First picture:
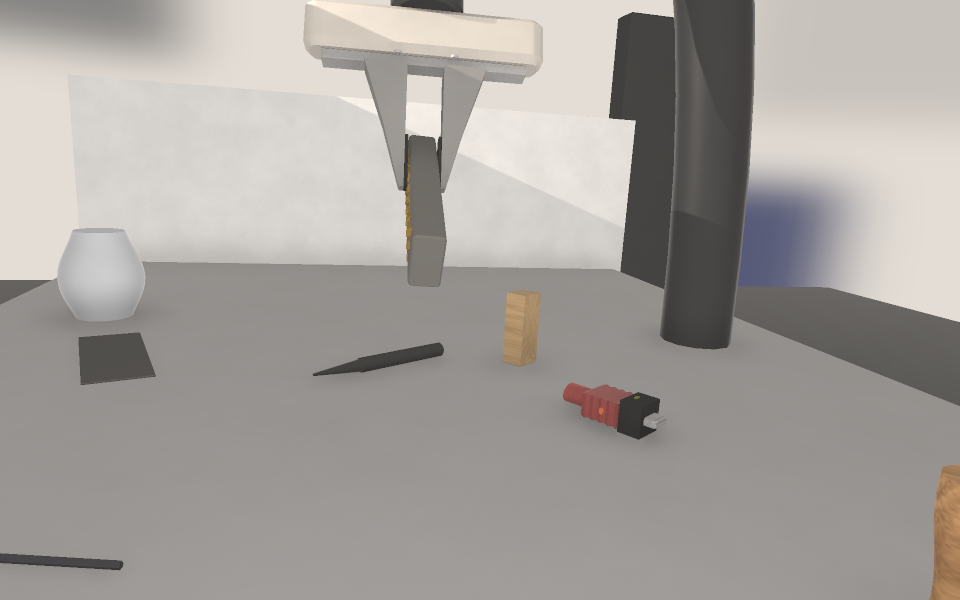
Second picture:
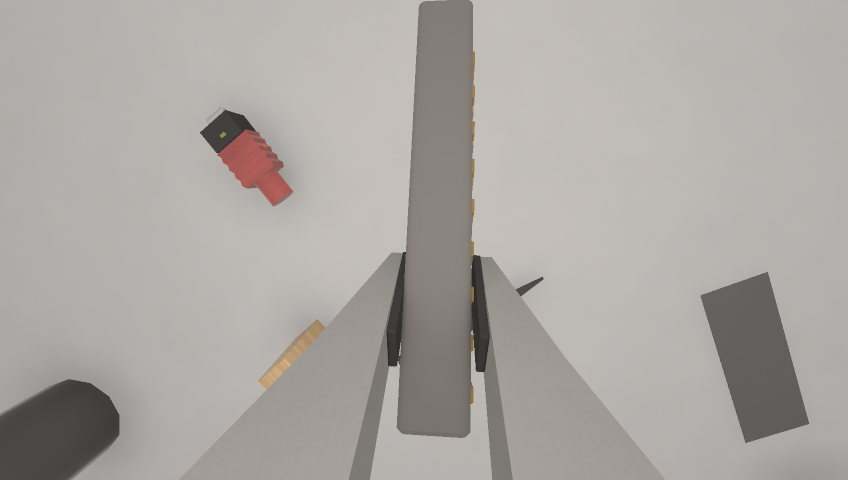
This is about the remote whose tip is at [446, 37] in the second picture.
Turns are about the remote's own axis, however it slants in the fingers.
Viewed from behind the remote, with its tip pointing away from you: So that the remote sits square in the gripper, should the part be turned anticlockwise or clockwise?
clockwise

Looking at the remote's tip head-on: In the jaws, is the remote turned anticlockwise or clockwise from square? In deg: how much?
clockwise, 2.8 degrees

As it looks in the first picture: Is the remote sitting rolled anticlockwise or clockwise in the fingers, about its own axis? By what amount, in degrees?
clockwise, 2.8 degrees
